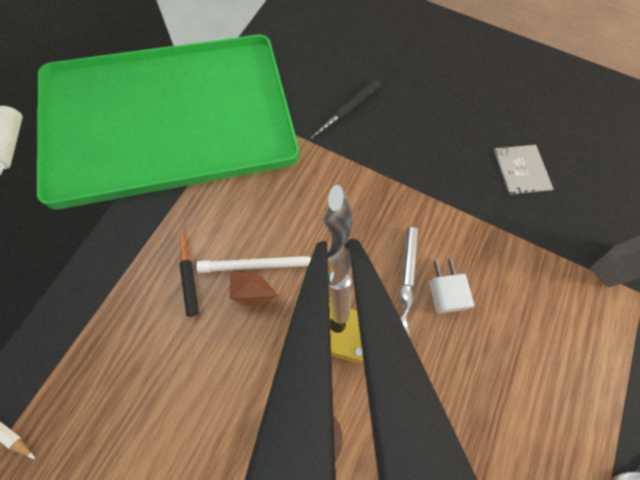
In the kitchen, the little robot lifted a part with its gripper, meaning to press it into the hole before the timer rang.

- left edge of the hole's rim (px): (328, 324)
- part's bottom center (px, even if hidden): (340, 315)

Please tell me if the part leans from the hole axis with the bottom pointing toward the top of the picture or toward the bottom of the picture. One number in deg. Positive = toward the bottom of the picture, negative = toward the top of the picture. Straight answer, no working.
+11

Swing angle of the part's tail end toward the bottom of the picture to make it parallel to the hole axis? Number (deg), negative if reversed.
+11

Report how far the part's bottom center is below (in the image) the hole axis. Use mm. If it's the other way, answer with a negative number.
-1.0

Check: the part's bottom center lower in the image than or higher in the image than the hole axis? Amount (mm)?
higher, 1.0 mm
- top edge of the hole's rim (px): (337, 315)
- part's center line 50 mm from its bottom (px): (339, 281)

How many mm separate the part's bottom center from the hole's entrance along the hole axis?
Hard to tell from nearly end-on: roughly 13 to 41 mm. A look from the side would settle it.
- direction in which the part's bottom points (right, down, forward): [0.06, 0.53, 0.85]

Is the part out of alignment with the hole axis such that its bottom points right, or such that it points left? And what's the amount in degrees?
right, 7°

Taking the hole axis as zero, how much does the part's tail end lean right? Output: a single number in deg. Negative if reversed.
-7
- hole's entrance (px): (337, 324)
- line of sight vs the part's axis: 20°
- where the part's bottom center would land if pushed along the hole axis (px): (335, 322)
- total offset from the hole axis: 1.9 mm
